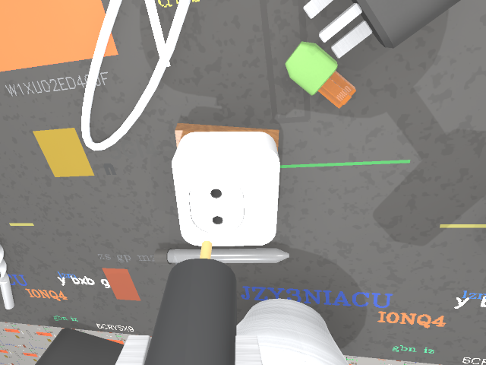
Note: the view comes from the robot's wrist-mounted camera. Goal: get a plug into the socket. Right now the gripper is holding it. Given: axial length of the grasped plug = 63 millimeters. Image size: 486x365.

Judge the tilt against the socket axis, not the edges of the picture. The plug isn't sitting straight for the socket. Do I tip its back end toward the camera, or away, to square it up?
Away
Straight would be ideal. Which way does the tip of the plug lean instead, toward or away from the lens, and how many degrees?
Away from the lens, 2.0°
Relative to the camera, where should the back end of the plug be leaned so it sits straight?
Away from the camera
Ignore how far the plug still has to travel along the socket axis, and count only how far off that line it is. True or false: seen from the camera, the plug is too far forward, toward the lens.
True
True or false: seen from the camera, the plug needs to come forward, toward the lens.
False
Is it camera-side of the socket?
Yes.
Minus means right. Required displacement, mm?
-1 mm
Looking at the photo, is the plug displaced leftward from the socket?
Yes
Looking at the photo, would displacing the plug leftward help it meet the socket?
No
